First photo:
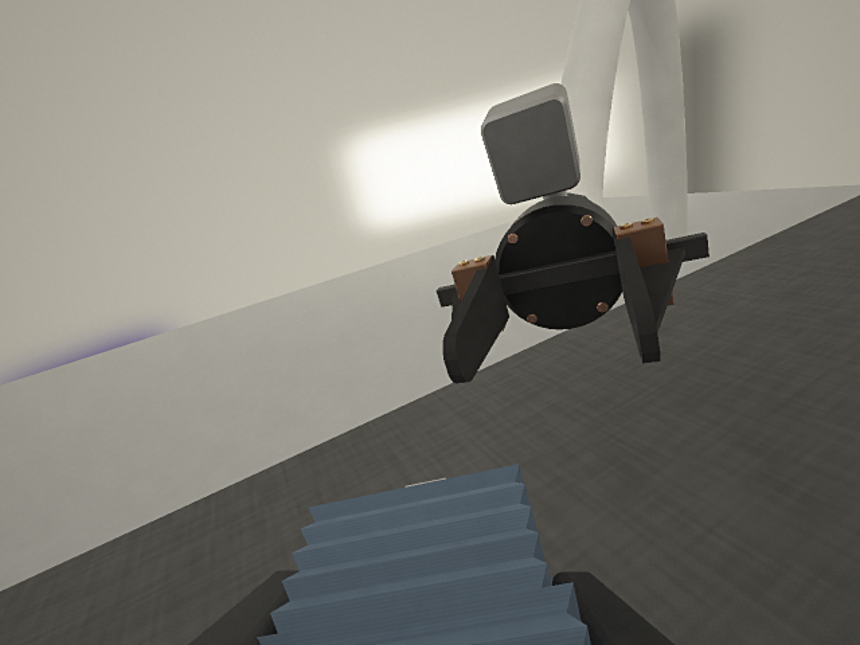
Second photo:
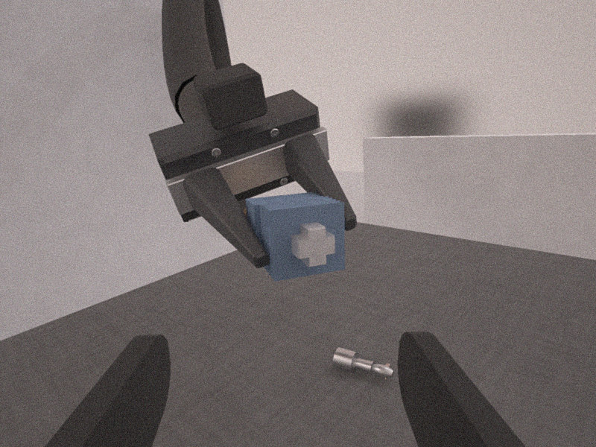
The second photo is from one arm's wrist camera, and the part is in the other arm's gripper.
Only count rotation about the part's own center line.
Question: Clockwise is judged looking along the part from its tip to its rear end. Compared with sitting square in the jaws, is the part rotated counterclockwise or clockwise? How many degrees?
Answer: Clockwise, 14.7°

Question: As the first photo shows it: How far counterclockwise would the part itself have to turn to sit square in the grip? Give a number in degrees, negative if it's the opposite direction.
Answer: -14.7

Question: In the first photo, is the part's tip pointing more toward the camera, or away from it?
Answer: Away

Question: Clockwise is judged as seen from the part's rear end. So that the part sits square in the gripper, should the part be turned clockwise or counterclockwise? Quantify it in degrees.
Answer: Clockwise, 14.7°
